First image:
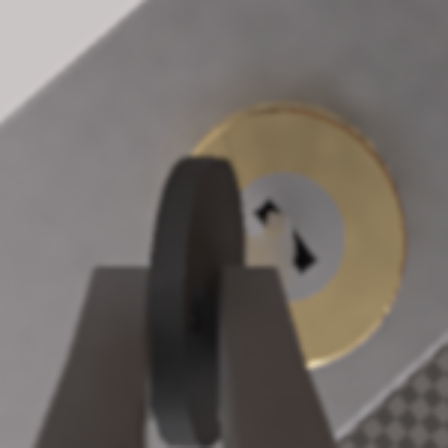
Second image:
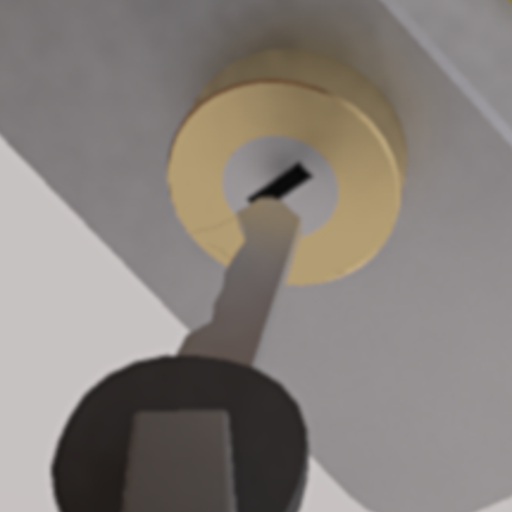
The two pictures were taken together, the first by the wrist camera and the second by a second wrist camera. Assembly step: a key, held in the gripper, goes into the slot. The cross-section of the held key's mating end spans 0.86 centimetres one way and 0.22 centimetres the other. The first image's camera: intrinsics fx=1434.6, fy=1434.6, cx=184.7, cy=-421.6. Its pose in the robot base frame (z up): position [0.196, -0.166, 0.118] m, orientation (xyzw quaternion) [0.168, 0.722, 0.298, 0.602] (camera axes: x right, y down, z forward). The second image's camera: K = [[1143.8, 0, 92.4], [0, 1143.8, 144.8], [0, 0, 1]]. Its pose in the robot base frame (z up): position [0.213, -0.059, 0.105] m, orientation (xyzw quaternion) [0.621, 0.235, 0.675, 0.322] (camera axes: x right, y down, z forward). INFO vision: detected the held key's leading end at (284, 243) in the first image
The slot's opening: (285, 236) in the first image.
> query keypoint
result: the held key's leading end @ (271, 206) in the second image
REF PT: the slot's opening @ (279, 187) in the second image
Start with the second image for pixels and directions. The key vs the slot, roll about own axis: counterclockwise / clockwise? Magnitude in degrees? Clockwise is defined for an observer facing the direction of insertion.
40° clockwise

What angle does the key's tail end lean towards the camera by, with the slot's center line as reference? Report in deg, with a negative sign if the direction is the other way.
-11

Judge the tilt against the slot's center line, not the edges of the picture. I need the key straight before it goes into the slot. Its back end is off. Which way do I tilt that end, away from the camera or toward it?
Toward the camera.

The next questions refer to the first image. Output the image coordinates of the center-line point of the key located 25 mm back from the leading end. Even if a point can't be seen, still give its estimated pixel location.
(234, 274)

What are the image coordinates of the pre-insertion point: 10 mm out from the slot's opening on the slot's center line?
(284, 253)

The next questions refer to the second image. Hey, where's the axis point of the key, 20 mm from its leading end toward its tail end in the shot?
(229, 323)

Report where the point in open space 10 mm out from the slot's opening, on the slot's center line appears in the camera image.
(263, 228)

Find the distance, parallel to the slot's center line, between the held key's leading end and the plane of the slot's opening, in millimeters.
5 mm

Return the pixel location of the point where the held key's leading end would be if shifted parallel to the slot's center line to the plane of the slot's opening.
(278, 188)

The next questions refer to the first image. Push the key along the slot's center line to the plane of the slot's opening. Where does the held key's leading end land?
(284, 235)

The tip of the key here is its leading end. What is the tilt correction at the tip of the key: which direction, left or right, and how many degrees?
Left, 11°

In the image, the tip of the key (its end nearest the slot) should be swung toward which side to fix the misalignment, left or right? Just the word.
left
